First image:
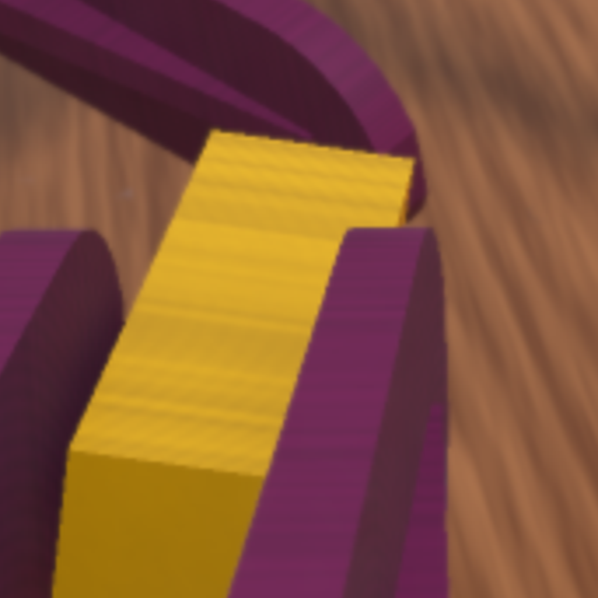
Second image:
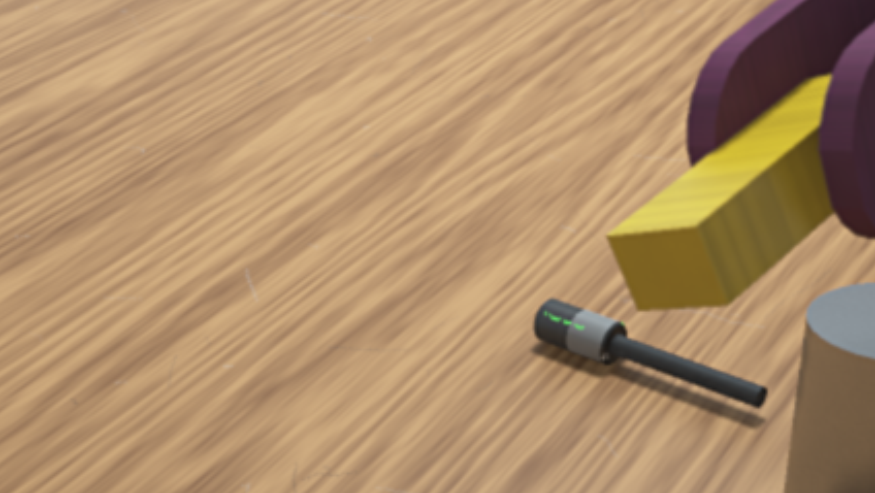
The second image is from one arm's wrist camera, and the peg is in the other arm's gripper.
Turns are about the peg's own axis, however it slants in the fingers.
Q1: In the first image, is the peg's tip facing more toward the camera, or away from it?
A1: away

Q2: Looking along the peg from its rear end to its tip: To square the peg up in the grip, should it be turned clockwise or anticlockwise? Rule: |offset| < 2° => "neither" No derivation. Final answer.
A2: anticlockwise
